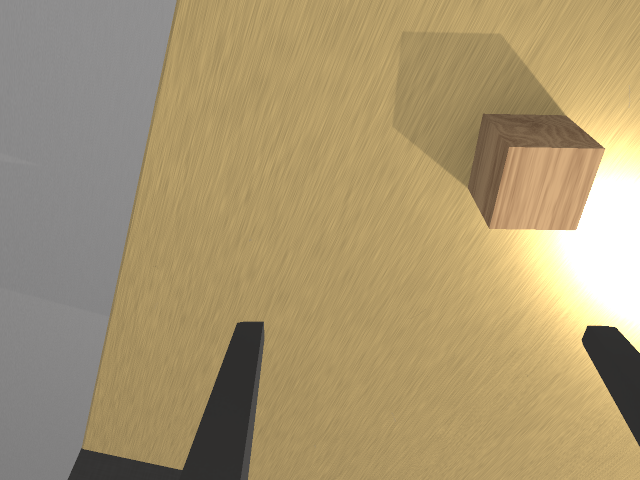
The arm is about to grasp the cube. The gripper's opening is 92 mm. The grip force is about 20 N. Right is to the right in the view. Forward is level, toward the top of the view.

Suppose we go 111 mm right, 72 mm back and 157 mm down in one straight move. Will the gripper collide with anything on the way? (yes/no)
no
